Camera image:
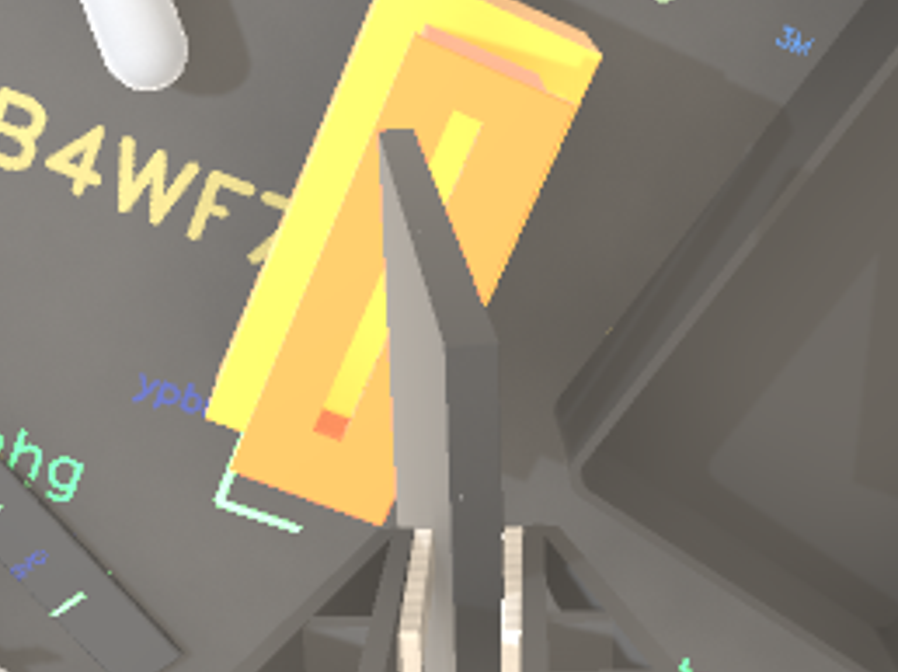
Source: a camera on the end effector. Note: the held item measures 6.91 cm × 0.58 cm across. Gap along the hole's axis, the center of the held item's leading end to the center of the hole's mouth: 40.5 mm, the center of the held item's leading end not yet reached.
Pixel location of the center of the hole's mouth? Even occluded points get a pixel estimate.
(395, 281)
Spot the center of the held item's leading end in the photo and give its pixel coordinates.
(404, 332)
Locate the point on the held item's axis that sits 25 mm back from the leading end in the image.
(419, 390)
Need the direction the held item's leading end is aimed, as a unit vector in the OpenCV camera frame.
[-0.19, -0.38, 0.90]
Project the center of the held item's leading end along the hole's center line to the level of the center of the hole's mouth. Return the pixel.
(404, 264)
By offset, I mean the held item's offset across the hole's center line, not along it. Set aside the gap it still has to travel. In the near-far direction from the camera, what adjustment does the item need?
Move it farther from the camera.
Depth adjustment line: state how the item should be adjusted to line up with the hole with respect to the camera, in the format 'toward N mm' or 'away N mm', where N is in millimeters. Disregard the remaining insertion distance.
away 3.5 mm
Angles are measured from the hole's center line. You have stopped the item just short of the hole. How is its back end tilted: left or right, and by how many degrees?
Right, 5°
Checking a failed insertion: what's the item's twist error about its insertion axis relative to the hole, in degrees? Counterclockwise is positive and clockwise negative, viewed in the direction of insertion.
25°
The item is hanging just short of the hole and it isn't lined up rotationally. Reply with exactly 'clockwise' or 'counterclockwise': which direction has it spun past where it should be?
counterclockwise
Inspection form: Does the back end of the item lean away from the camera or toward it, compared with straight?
The back end leans 2° away from the camera.
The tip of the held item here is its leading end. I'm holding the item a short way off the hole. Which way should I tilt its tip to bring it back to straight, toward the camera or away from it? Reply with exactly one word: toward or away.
away
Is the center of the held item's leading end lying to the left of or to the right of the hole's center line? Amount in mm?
1.7 mm right
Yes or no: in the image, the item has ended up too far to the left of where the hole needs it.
No
